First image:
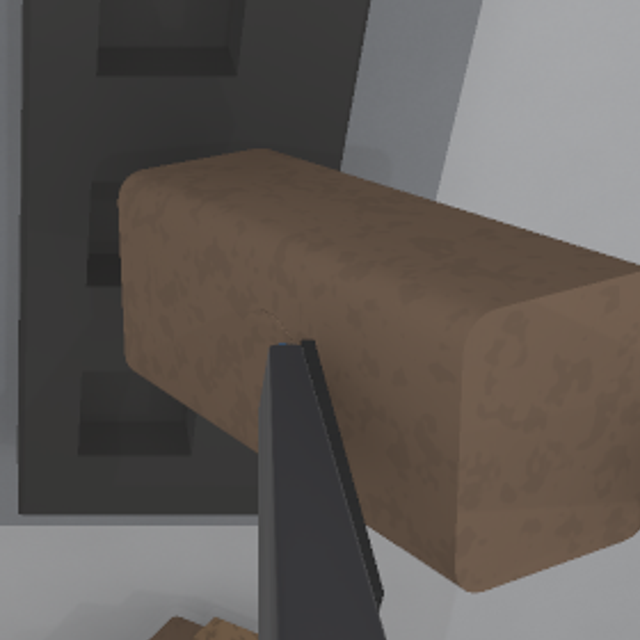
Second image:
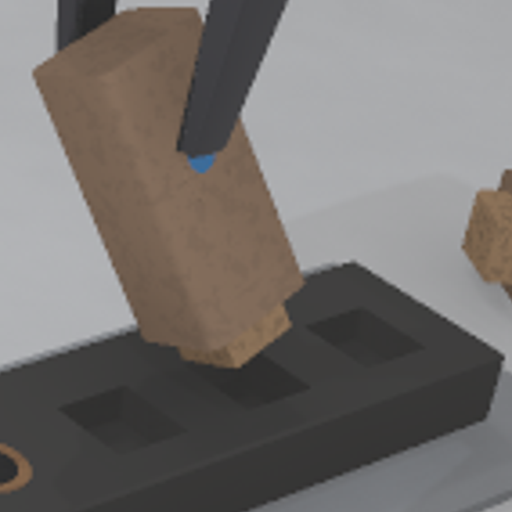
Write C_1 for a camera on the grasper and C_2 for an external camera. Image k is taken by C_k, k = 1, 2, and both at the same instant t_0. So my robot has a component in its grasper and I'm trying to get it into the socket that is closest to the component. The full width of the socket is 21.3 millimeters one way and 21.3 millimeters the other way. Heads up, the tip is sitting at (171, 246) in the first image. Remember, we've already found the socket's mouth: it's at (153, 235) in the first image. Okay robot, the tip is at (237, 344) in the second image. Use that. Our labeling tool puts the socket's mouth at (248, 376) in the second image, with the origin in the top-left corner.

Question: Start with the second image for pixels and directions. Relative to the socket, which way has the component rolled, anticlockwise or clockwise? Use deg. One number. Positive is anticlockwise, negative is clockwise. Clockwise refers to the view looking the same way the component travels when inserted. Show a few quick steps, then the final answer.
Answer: Across its tip, its midline runs from (211, 364) to (263, 324)
Matched to the socket, that would run from (211, 364) to (263, 324)
So it's rolled about 0°
So: 0

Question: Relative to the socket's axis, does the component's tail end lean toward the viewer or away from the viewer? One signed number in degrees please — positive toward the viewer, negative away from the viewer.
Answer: 0

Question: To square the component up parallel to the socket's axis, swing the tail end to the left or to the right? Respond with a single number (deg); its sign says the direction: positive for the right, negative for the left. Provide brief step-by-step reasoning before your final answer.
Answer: Tip at (237, 344)
50 mm back along its center line: (160, 156)
If it were straight, that would be at (281, 153)
The difference has a component of 116.8 px to the left
At about 4.51 px/mm, that's 116.8 / 4.51 = 25.9 mm
Its tail end leans asin(25.9 / 50) = 31° that way, so its tip points to the right
So: 31

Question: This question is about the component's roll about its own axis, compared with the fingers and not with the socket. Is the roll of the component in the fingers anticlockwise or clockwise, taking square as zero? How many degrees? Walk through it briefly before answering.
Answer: Across its tip, its midline runs from (211, 364) to (263, 324)
Square in the fingers, that would run from (209, 363) to (264, 324)
So it's rolled about 4° anticlockwise
So: Anticlockwise, 4°

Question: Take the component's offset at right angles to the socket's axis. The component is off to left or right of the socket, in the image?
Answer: Left

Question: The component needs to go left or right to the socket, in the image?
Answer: Right

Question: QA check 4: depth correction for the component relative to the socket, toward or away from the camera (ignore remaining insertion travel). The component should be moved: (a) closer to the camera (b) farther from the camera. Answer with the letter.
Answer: b

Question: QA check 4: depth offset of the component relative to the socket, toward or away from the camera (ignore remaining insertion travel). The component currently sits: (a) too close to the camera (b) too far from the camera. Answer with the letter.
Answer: a
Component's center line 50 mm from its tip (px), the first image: (380, 345)
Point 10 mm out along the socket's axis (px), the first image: (159, 272)
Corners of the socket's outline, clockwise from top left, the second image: (184, 365), (248, 344), (312, 387), (248, 410)
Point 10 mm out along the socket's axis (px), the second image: (256, 340)
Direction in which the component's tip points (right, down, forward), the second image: [0.39, 0.86, 0.33]
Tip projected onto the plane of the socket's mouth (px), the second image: (229, 377)
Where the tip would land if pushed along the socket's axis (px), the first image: (165, 212)

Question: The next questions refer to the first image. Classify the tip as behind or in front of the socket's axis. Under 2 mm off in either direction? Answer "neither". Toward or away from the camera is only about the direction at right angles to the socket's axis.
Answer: In front

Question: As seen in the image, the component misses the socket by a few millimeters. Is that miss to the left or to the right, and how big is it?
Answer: To the right, 2.6 mm
